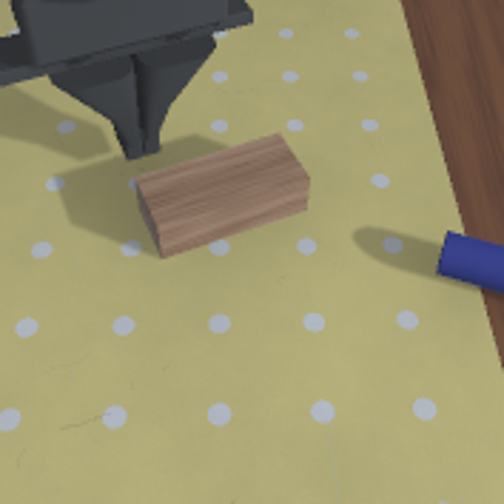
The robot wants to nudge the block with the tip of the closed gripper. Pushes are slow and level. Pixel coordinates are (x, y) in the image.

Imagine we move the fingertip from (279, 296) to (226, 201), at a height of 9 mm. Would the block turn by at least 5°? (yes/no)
no
